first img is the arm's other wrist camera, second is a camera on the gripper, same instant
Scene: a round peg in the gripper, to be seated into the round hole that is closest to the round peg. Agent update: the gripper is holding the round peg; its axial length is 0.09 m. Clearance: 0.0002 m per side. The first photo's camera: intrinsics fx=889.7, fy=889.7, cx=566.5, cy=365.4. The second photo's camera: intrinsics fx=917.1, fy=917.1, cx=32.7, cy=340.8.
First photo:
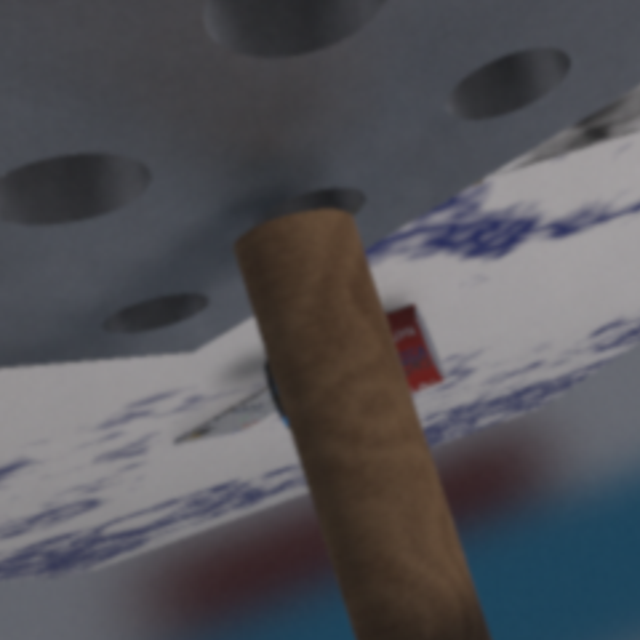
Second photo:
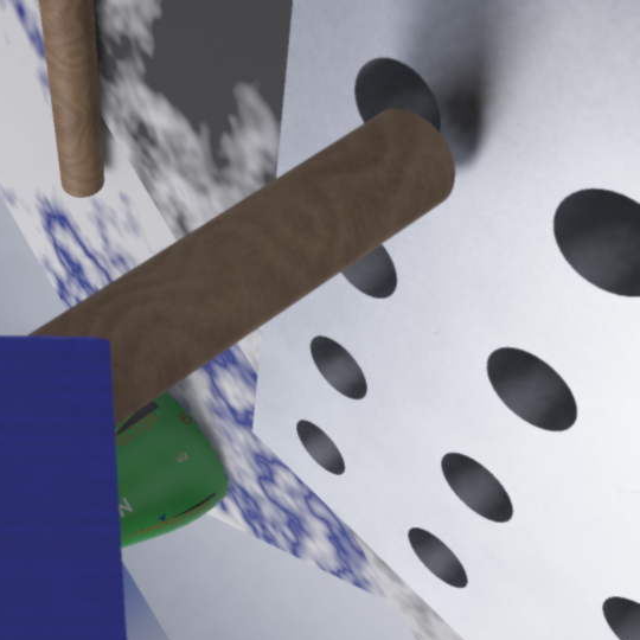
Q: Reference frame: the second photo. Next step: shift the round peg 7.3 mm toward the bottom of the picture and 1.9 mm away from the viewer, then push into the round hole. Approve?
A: No. That move goes the wrong way. Tilt the round peg's tail end 2 degrees away from the viewer, pivoting on its tip. Shift the round peg 7.3 mm toward the top of the picture and 1.9 mm away from the viewer. Then push it straight in.
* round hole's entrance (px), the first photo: [310, 214]
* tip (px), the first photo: [294, 234]
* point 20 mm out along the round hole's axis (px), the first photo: [359, 347]
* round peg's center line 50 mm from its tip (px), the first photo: [413, 605]
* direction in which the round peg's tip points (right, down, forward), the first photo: [-0.33, -0.94, 0.09]
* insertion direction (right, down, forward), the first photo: [-0.36, -0.93, 0.10]
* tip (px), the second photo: [408, 159]
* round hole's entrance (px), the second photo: [395, 108]
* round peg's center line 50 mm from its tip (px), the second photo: [136, 337]
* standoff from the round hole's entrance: 4.5 mm
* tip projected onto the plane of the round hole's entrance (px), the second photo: [431, 144]
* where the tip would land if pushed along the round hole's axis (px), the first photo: [283, 203]
